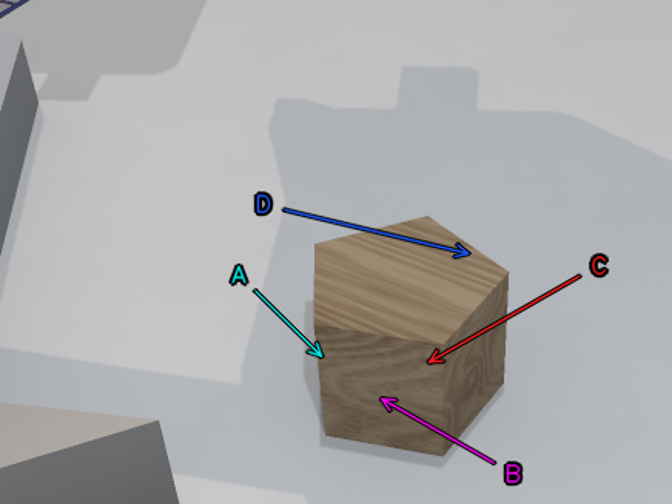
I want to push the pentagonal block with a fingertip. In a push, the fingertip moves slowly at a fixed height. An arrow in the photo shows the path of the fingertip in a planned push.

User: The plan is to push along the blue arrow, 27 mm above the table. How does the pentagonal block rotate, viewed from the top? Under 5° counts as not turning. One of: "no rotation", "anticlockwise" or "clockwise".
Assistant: clockwise
